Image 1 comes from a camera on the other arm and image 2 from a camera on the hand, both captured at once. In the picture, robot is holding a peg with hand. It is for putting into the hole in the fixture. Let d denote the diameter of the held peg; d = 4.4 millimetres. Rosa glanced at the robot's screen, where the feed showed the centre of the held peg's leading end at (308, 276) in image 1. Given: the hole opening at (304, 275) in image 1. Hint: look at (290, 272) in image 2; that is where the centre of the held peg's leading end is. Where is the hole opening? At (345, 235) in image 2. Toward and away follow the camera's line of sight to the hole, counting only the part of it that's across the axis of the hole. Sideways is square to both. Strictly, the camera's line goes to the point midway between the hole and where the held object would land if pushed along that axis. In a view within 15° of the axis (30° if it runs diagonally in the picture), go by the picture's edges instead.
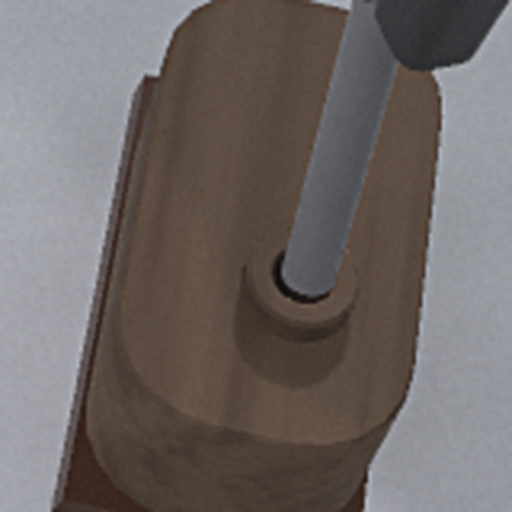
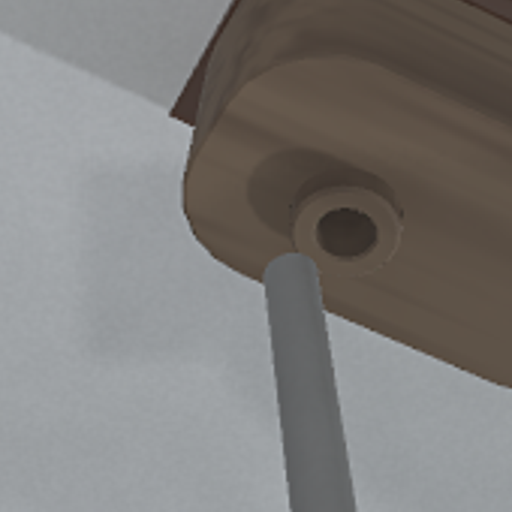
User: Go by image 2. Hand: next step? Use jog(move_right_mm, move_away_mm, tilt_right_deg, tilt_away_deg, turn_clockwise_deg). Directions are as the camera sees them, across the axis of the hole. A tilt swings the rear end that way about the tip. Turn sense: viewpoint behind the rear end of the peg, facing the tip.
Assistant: jog(4.4, 3.0, -10, -1, 0)
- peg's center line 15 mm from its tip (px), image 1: (343, 149)
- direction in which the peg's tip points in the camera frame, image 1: [-0.11, 0.66, 0.74]
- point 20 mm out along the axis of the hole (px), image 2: (336, 425)
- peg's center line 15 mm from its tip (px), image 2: (311, 427)
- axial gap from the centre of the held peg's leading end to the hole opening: 0.0081 m
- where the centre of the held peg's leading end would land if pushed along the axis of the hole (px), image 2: (296, 204)
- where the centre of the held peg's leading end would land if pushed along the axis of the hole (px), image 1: (286, 325)

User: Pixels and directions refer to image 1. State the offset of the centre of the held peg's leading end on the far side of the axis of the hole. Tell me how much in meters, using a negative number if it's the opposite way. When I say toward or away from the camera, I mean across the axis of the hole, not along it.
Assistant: -0.0053
